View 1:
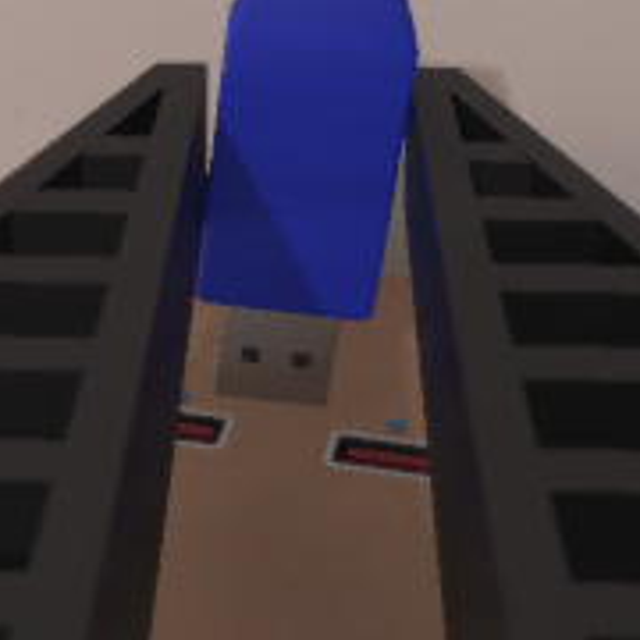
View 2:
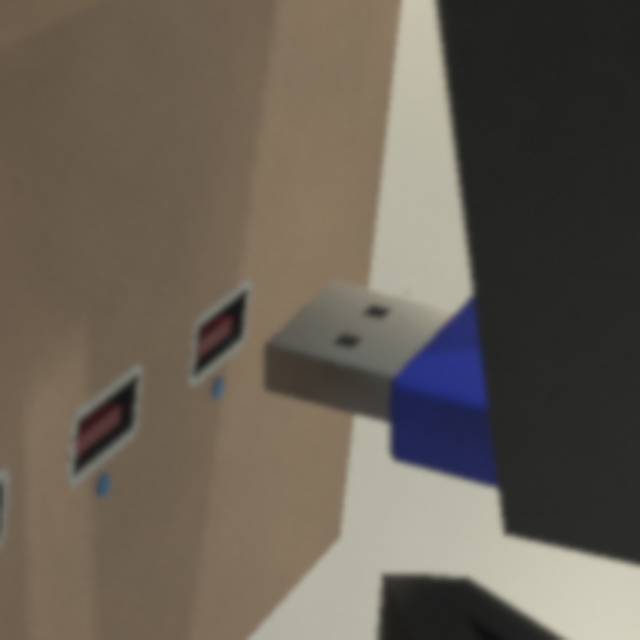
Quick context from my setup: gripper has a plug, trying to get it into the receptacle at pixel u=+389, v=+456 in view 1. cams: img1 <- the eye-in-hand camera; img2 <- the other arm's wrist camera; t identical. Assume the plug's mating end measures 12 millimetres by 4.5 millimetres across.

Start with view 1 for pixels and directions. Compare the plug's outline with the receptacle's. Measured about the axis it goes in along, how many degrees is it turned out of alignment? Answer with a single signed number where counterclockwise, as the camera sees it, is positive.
+11.0 degrees
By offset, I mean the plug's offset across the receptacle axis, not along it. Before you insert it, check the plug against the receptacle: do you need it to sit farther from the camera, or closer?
Farther
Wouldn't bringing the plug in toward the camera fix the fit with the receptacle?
No
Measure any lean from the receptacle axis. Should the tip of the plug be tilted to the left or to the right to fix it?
The tip should be tilted to the right.
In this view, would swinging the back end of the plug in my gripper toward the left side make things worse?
No
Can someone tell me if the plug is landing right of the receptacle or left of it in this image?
It's landing left of it.
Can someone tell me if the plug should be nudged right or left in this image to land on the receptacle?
It should be nudged right.
